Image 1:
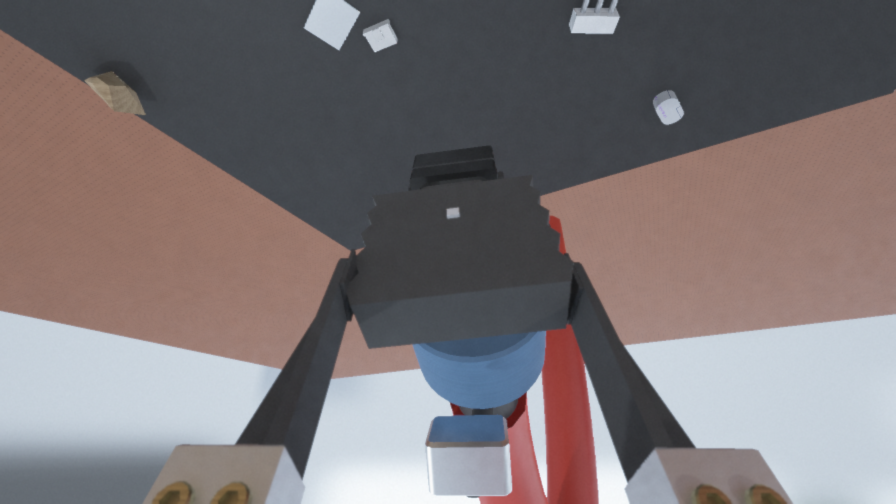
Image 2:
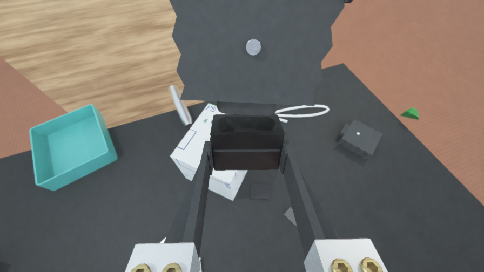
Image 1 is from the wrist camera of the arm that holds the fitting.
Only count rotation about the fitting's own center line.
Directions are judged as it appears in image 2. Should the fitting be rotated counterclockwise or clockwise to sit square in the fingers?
Clockwise

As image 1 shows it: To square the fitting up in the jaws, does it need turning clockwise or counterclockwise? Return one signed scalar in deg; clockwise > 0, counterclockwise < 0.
9

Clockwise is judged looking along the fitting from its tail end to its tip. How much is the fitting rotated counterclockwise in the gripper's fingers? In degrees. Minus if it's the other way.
9

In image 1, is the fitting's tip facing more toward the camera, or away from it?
Away
